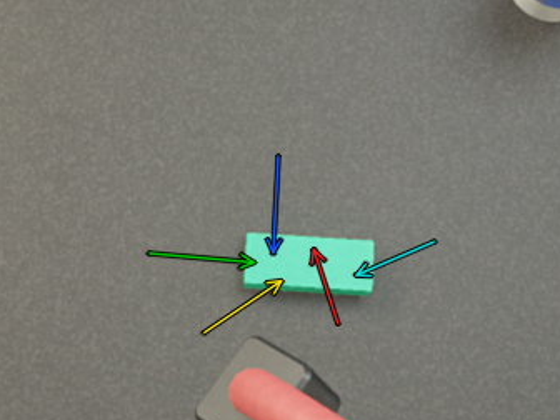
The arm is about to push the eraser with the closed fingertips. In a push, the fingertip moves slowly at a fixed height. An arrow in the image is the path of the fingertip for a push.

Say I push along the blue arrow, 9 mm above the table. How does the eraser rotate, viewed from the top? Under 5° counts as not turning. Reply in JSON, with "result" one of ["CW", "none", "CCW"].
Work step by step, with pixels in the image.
The push goes from (278, 155) to (273, 252).
In the image, it goes mostly down.
The center of mass is at (308, 264).
The push's line passes left of the center of mass.
Pushing down, left of the center of mass, turns it counterclockwise.
Answer: {"result": "CCW"}
